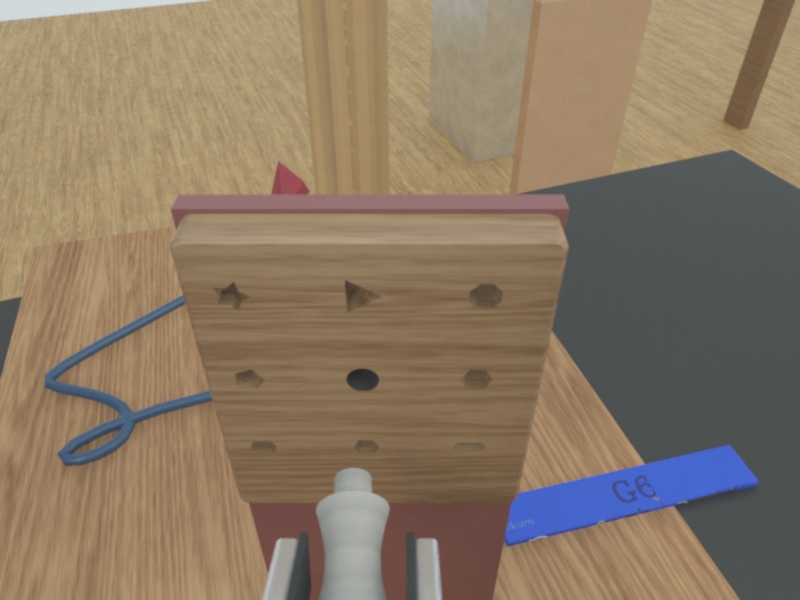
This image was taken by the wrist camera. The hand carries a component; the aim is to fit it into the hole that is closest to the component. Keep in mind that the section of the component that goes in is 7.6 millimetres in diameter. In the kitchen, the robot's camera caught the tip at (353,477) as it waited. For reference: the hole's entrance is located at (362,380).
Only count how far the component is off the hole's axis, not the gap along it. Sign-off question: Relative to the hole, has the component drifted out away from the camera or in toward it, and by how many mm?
In toward the camera, 1.7 mm
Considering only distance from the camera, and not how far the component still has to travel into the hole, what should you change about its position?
Move it farther from the camera
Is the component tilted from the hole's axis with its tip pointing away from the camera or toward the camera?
Toward
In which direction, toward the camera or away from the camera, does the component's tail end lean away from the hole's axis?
Away
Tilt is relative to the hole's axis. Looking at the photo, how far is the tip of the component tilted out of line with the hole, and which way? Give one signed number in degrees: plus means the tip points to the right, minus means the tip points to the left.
-3°
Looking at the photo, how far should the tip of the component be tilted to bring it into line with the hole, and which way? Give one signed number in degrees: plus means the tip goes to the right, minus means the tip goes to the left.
3°
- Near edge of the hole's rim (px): (363,368)
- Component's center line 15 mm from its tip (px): (352,548)
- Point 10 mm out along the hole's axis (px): (360,412)
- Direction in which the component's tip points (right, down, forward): [-0.05, -0.68, 0.73]
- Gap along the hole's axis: 28.9 mm
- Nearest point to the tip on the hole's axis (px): (356,482)
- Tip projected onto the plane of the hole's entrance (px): (359,374)
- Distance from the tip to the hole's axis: 1.9 mm
